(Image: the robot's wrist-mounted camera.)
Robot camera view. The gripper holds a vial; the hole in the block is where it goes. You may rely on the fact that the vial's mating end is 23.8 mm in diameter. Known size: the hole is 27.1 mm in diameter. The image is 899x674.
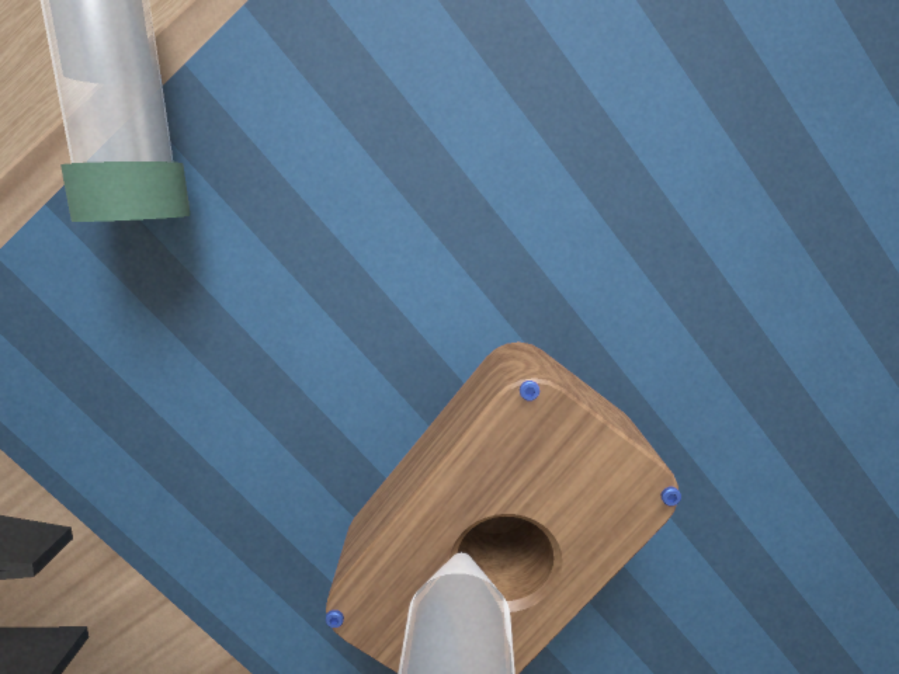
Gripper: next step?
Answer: Swing the vial's back end 2.5 degrees to the right, pivoting on its leading end. Move the vial 11.9 mm to the right and 3.5 mm further from the camera. Then slide it straight in.
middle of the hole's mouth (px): (505, 564)
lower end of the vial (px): (461, 562)
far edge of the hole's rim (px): (509, 606)
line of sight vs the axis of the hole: 36.3 degrees
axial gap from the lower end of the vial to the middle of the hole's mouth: 2.6 mm
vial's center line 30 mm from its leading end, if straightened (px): (464, 648)
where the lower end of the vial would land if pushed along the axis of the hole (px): (461, 556)
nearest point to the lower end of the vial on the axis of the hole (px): (506, 570)
